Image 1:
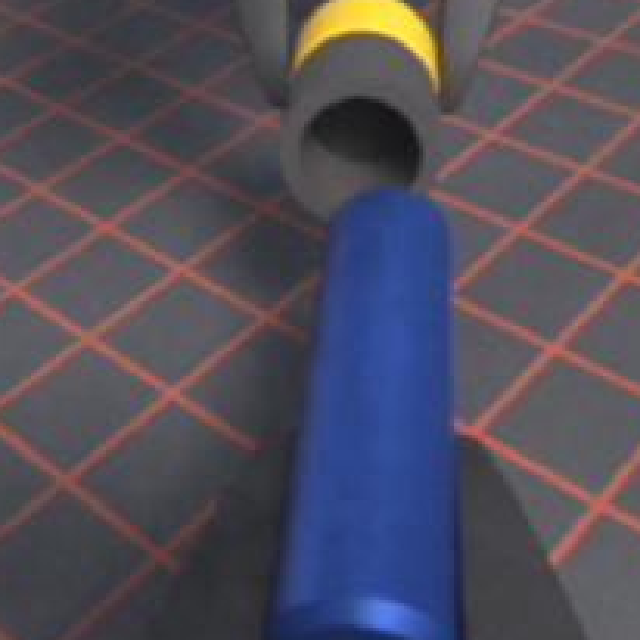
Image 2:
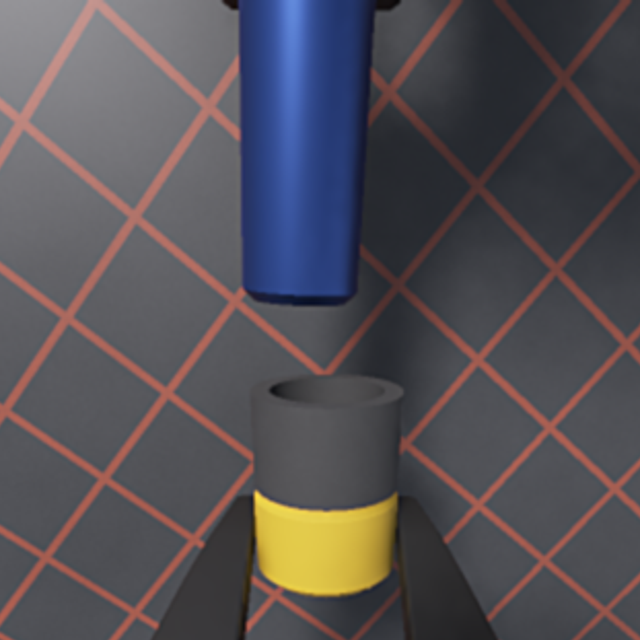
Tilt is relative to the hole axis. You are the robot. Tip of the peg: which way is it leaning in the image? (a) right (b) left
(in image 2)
b
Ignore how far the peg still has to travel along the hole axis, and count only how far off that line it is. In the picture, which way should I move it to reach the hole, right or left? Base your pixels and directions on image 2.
right
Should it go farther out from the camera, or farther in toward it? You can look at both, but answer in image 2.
Farther in toward the camera, 5.2 mm.
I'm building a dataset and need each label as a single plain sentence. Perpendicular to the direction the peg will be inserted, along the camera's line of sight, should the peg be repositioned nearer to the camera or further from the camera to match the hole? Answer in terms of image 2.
It should be repositioned nearer to the camera.
